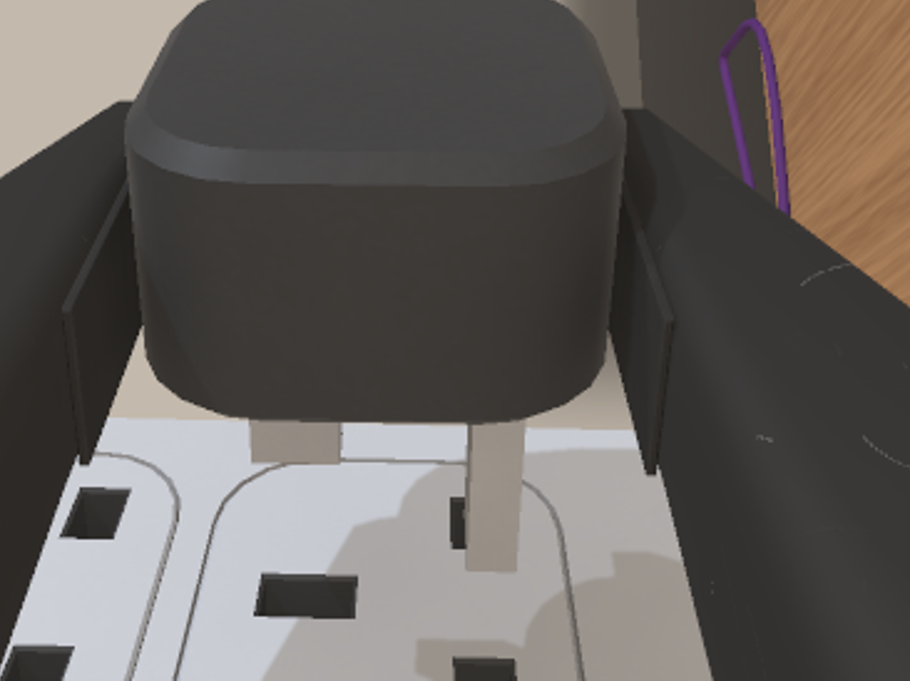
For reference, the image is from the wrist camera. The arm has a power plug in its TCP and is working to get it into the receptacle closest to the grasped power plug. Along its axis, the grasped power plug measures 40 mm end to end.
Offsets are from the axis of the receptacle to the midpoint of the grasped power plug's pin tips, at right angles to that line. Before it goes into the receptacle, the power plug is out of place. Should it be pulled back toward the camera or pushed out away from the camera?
Pushed out

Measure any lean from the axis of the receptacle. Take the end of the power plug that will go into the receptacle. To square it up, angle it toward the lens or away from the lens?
Toward the lens

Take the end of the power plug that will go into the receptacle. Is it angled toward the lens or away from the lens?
Away from the lens
